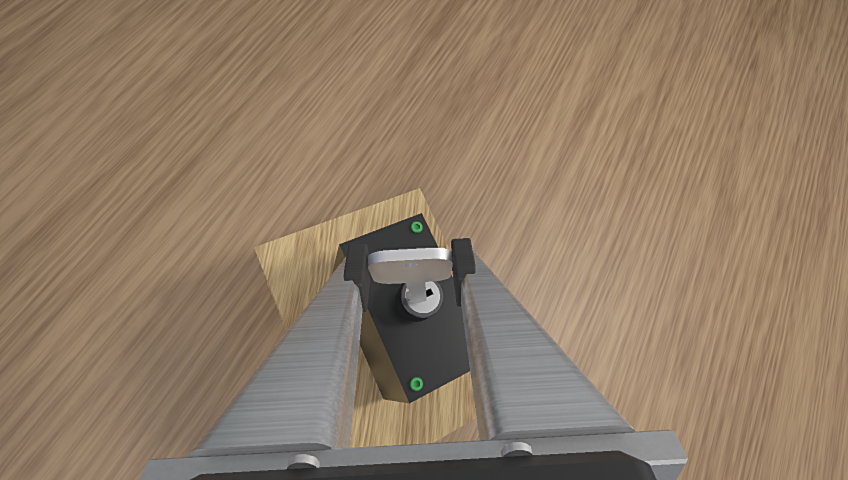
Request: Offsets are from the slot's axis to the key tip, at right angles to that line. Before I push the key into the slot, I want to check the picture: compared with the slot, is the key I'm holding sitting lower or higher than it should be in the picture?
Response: lower
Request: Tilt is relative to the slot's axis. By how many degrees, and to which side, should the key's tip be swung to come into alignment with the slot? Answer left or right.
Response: 15 degrees, left
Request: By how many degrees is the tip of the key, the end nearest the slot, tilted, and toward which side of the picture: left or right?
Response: 15° to the right
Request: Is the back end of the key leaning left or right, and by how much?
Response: Left, 15°
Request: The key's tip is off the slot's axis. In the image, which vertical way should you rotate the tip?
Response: Up
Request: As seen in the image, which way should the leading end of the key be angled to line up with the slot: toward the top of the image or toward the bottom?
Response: top
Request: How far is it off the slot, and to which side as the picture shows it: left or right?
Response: 2.8 mm to the left
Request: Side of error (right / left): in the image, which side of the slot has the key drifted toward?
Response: Left
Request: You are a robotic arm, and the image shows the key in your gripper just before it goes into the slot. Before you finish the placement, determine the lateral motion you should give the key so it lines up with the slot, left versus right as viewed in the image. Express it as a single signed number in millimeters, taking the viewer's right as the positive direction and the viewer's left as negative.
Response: +2.8 mm
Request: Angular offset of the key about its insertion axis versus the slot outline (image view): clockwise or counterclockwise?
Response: clockwise
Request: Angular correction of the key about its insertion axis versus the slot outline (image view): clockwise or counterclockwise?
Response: counterclockwise
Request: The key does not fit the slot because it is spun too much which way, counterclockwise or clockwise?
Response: clockwise
